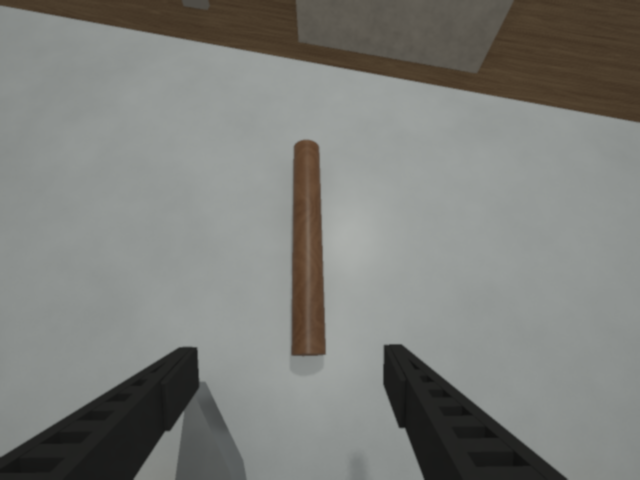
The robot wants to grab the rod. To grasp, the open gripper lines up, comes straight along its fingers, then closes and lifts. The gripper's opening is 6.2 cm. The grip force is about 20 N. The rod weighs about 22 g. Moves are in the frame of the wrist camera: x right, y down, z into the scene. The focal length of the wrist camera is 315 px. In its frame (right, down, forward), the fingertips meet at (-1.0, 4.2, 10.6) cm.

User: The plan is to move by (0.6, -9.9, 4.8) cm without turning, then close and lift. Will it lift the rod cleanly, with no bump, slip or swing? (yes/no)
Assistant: no

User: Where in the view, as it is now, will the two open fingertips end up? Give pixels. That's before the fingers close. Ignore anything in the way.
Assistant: (248, 124) and (374, 122)

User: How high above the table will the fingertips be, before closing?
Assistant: 6.7 cm

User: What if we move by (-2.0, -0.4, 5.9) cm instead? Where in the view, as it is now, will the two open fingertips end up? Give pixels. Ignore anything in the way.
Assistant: (203, 314) and (322, 313)
